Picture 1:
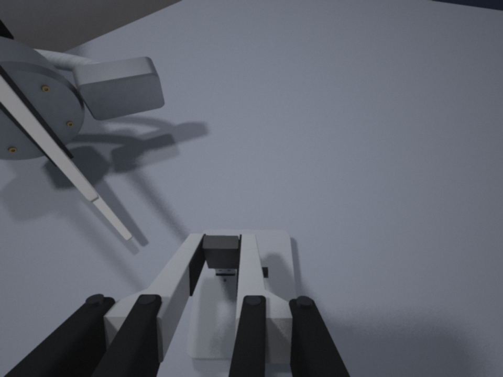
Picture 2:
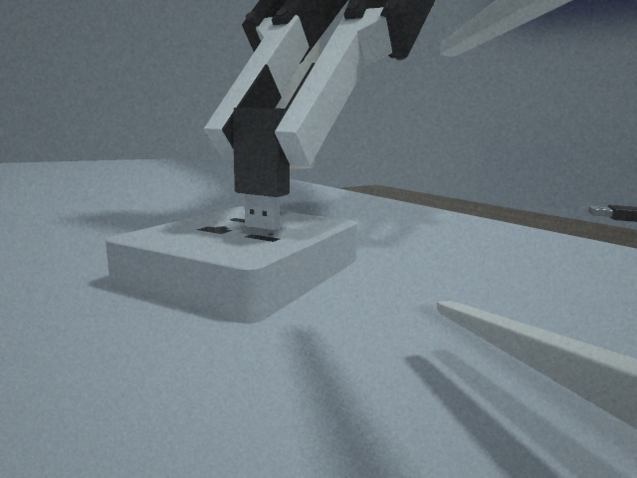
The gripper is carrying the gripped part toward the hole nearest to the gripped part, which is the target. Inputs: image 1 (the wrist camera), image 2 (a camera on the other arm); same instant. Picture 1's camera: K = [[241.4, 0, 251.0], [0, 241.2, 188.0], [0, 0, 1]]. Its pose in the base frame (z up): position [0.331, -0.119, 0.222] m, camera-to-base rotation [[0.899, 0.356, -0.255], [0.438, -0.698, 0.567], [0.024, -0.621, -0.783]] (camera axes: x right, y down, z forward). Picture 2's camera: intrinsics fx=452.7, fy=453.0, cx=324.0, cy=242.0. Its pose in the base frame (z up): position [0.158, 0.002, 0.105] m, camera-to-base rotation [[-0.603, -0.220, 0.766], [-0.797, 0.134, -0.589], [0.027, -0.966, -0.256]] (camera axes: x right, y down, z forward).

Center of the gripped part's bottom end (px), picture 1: (225, 270)
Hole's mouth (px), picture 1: (225, 271)
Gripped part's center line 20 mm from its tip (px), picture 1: (223, 257)
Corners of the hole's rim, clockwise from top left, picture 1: (216, 267), (235, 268), (235, 276), (215, 275)
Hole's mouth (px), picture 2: (262, 237)
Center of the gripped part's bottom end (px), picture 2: (262, 227)
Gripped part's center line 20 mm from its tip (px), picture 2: (261, 170)
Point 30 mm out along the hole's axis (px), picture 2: (261, 152)
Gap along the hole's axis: 4 mm
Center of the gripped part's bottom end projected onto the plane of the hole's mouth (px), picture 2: (262, 237)
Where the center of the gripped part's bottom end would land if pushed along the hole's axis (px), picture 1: (225, 272)

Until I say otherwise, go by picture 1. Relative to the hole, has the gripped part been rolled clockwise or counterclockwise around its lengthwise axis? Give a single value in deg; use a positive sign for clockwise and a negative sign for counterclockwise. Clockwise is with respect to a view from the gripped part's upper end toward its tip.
0.0

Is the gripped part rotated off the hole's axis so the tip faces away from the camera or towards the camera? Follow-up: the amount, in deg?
Away, 0.2°

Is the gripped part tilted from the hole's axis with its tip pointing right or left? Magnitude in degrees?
Left, 0.1°
